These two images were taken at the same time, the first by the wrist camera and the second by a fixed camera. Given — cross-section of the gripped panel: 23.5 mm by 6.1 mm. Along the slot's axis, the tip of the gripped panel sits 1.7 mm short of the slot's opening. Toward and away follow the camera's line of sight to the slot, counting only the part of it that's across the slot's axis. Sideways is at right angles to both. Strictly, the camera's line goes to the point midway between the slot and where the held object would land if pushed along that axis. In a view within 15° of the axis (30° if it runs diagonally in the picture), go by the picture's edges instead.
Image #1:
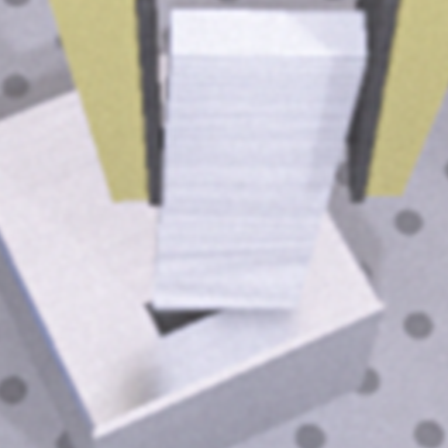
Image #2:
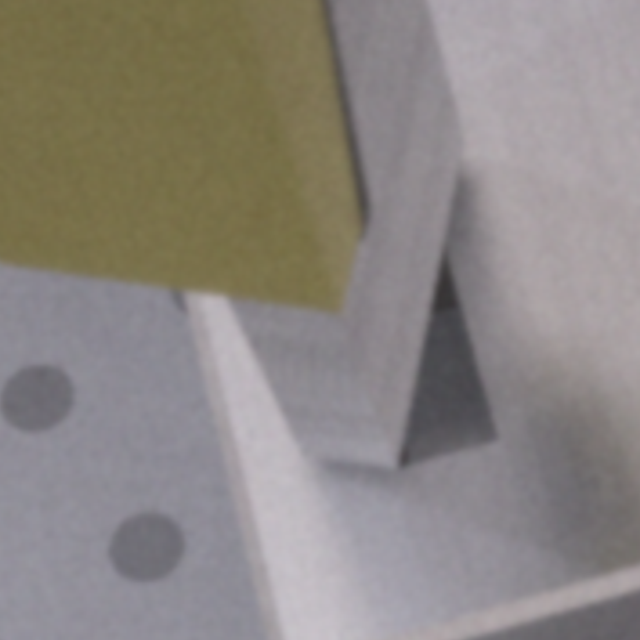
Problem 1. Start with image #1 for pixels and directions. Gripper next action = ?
Swing the gripped panel's top 2° left, pivoting on its lower end. Twist it 25° counterclockwise, as seen from its top. Move the gripped panel 1.2 mm left and 0.6 mm away from the camera. Then push it straight in.
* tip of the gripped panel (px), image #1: (225, 292)
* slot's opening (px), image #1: (217, 292)
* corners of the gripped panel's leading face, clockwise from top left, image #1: (153, 274), (295, 275), (297, 309), (153, 308)
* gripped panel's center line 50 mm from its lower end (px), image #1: (251, 134)
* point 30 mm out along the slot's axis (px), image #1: (223, 207)
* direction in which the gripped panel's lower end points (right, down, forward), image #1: [-0.04, 0.39, 0.92]
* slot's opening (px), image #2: (403, 292)
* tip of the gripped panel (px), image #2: (385, 295)
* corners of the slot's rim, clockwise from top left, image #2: (312, 149), (410, 123), (499, 440), (396, 468)
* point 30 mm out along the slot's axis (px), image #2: (335, 74)
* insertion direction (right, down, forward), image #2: [-0.03, 0.42, 0.91]
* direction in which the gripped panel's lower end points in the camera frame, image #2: [-0.03, 0.38, 0.92]
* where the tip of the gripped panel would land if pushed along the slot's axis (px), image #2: (389, 306)
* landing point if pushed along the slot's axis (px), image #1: (224, 296)
